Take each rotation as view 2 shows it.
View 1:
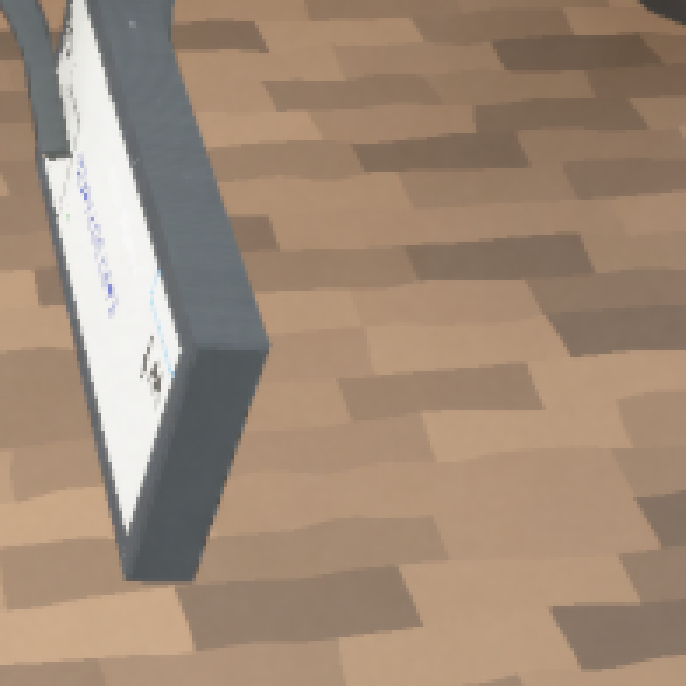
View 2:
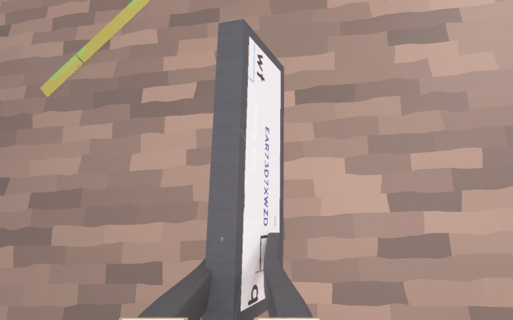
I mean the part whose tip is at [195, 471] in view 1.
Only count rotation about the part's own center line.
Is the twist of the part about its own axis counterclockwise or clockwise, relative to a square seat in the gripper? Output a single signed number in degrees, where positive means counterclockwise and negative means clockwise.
17
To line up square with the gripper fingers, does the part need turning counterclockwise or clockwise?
Clockwise
